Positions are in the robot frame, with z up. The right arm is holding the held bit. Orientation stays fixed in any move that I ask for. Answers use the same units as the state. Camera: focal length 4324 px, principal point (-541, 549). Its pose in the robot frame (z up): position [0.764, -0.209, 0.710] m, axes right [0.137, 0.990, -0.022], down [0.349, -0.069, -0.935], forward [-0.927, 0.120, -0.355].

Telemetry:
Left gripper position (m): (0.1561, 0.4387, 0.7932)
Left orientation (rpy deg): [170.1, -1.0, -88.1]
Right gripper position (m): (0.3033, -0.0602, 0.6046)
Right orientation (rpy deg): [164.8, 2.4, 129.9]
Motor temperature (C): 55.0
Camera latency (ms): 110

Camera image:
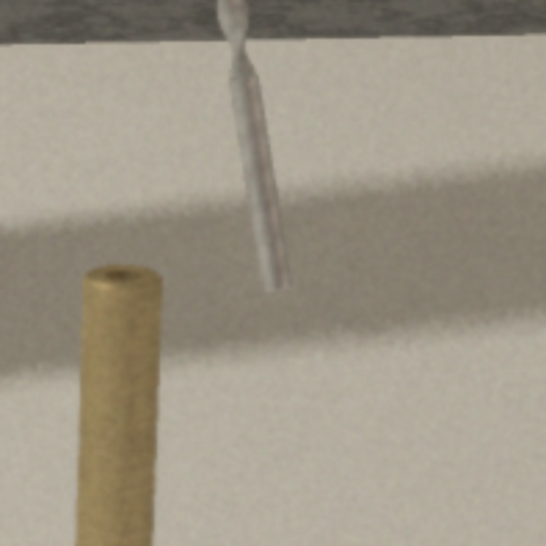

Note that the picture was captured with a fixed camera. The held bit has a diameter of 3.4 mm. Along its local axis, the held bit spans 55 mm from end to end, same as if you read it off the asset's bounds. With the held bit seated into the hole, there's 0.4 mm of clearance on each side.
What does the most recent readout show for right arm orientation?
[164.8, 2.4, 129.9]

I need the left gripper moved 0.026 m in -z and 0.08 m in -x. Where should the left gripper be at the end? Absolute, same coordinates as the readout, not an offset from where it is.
(0.0761, 0.4387, 0.7672)

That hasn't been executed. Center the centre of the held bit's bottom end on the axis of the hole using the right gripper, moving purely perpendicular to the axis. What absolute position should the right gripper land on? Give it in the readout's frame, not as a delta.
(0.2896, -0.0743, 0.6046)
